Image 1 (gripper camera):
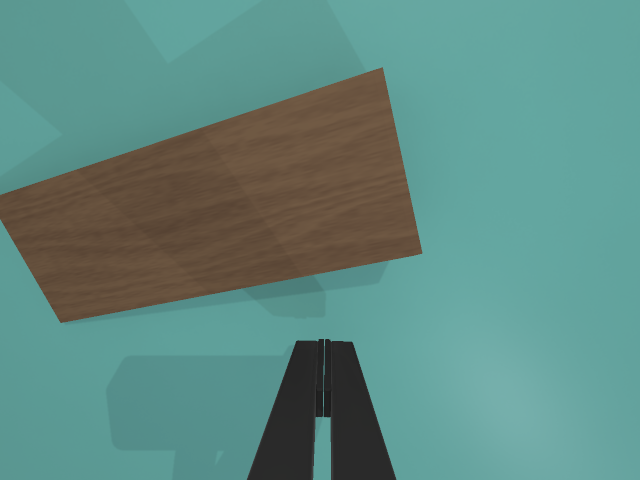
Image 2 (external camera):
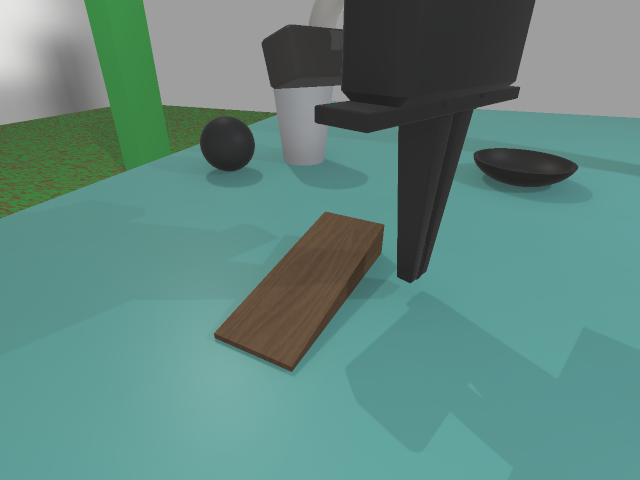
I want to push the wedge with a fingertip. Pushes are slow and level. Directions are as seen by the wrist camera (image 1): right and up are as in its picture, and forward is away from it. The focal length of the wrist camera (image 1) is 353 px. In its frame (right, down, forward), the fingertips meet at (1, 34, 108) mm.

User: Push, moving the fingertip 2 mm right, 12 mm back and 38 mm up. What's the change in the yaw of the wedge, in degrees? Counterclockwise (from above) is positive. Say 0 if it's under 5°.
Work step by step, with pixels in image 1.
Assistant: The push goes from (324, 350) to (333, 226).
In image 1, it goes mostly up.
The center of mass is at (240, 205).
The push's line passes right of the center of mass.
Pushing up, right of the center of mass, turns it counterclockwise.
Answer: 14

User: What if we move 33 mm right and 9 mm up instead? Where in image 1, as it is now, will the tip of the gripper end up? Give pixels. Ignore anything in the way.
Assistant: (432, 321)
